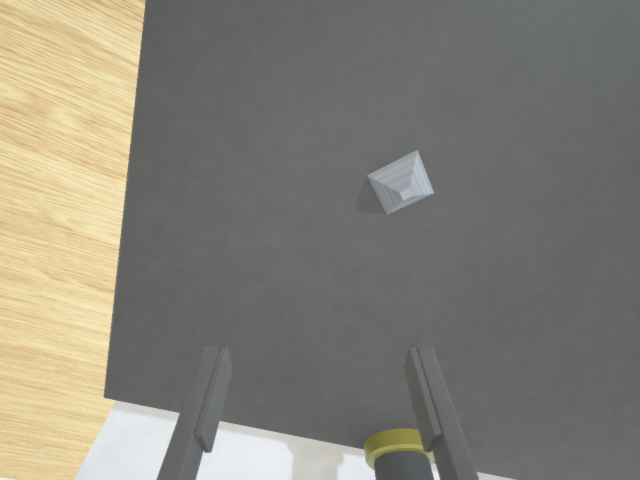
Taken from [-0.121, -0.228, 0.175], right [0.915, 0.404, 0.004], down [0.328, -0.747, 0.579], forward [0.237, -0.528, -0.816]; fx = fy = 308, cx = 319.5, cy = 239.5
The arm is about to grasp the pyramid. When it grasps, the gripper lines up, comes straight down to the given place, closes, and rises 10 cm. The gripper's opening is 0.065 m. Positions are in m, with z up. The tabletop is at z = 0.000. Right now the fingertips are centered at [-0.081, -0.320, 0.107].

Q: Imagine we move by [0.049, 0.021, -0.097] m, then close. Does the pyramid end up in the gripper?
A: No

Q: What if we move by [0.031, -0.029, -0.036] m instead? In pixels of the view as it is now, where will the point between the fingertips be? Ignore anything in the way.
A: [349, 340]

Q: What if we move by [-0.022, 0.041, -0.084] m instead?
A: [312, 154]

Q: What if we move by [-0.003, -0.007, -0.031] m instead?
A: [305, 303]

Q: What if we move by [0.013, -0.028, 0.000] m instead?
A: [320, 399]

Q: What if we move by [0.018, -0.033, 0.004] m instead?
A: [325, 417]

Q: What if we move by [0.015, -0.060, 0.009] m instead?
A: [294, 454]
